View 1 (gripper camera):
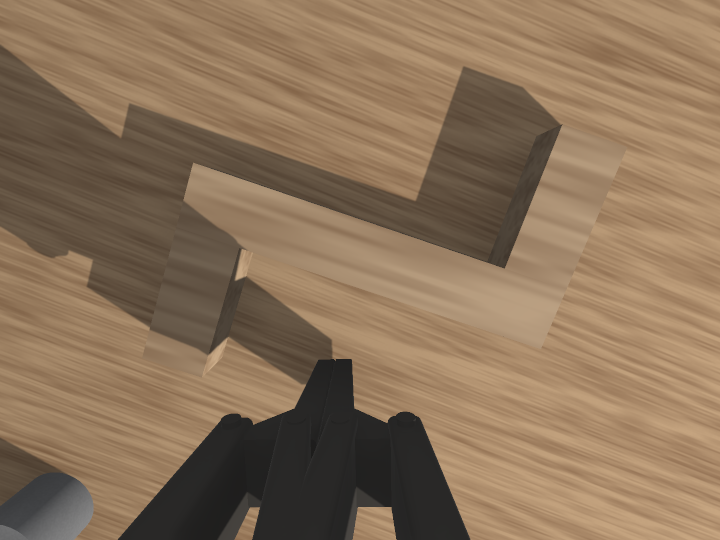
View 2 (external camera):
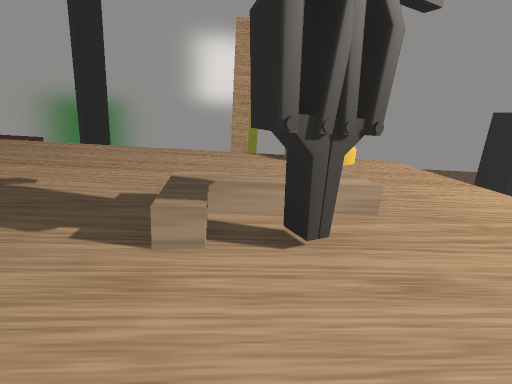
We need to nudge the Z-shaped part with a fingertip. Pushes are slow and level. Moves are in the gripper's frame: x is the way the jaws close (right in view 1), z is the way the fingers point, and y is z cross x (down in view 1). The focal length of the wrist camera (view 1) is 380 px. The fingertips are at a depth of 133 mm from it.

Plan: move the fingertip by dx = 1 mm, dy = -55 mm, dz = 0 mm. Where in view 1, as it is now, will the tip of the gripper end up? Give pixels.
[334, 224]

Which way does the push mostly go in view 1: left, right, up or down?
up

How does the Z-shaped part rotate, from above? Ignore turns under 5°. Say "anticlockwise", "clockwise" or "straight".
clockwise
